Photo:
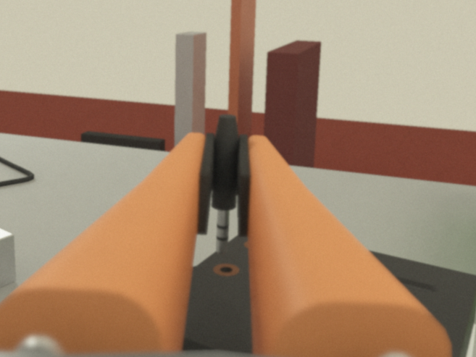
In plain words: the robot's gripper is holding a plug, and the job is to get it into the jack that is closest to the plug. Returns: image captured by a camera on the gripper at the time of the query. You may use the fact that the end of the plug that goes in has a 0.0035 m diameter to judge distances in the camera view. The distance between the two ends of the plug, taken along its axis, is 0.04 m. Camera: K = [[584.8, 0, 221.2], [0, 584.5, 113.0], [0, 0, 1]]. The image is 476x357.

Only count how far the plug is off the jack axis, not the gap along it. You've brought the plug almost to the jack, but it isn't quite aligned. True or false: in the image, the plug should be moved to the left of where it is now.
False

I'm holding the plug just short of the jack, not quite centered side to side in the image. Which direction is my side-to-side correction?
Rightward.

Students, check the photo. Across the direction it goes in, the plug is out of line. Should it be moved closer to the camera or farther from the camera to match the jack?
Farther
